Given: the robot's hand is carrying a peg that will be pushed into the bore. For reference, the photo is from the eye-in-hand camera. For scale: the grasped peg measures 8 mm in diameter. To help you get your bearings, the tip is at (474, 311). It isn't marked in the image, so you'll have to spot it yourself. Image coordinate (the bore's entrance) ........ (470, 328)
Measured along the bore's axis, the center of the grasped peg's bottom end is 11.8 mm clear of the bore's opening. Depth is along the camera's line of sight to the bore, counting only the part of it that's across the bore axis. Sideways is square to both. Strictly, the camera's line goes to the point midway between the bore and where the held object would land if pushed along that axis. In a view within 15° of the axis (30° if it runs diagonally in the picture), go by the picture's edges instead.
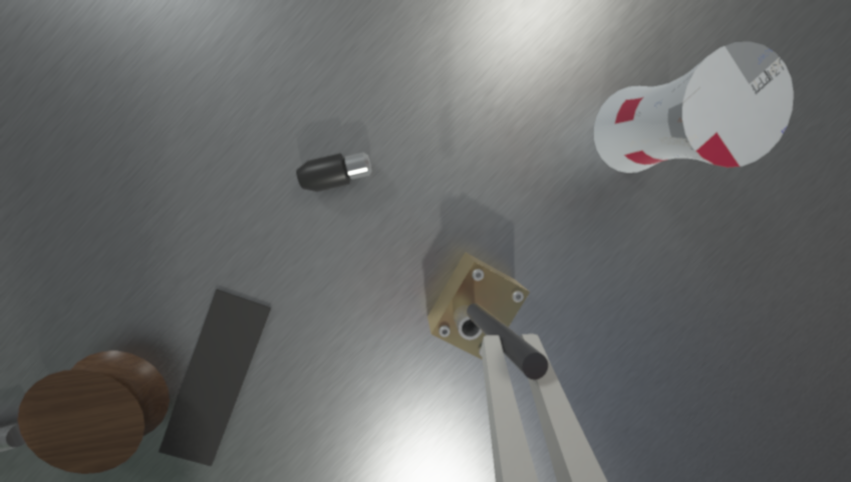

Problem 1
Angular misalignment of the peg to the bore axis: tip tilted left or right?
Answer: left

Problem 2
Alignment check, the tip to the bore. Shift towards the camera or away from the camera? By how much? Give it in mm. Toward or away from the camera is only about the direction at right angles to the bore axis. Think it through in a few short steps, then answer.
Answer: Tip at (474, 311), bore at (470, 328)
Gap along the axis ≈ 11.8 mm
Pushed straight in, it lands at (469, 302)
Its miss has a component of 22.7 px towards the camera
Scale that way ≈ 1.83 px/mm
Offset = 22.7 / 1.83 = 12.4 mm
Answer: away, 12.4 mm

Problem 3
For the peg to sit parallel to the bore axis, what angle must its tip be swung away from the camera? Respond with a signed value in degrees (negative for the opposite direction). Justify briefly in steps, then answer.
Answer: Tip at (474, 311)
50 mm back along its center line: (518, 350)
If it were straight, that would be at (509, 370)
The difference has a component of 11.9 px towards the camera
At about 2.79 px/mm, that's 11.9 / 2.79 = 4.3 mm
Its tail end leans asin(4.3 / 50) = 5° that way, so its tip points away from the camera
Answer: -5
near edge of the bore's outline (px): (466, 320)
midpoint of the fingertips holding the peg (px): (508, 339)
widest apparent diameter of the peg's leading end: 17 px
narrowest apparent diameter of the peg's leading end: 16 px
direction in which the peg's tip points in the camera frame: [-0.14, -0.02, 0.99]
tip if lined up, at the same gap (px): (475, 338)
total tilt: 8°
